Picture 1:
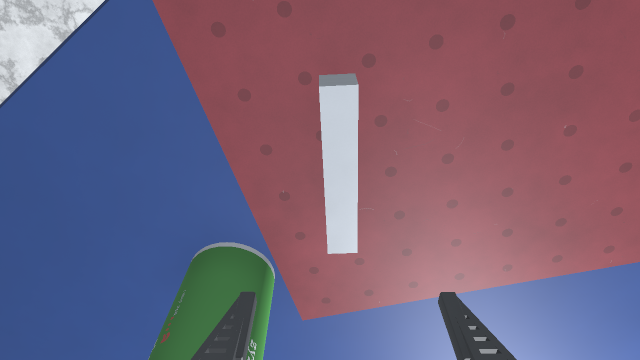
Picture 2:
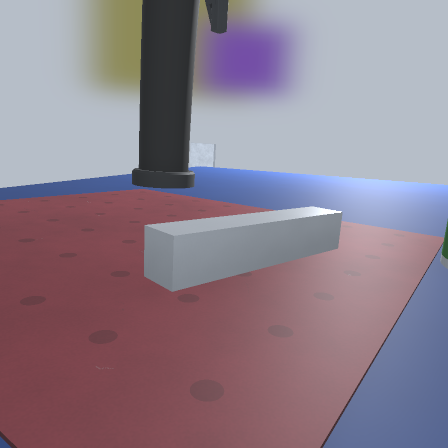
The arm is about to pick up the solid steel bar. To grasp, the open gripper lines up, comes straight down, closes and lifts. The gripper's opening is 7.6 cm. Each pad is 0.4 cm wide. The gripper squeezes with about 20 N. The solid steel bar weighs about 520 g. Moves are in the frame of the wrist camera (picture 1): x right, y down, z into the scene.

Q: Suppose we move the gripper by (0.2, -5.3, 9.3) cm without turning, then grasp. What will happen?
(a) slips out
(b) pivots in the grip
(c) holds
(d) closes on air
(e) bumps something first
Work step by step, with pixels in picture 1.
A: Open fingertips: (283, 173) and (395, 173)
Their height above the table: 1.4 cm
Way in: clear.
The fingers overlap it by 0.9 cm from their tips.
Width at the pads: 2.2 cm
Once gripped, the pads press on it head-on.
Weight: about 520 g
Center of mass: (340, 172), 0.0 cm horizontally from the middle of where it's gripped
The pads can hold that.
Answer: c

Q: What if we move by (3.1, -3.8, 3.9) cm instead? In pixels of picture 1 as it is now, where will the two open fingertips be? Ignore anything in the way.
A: (327, 200) and (471, 200)

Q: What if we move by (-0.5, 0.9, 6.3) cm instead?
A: (266, 277) and (394, 277)
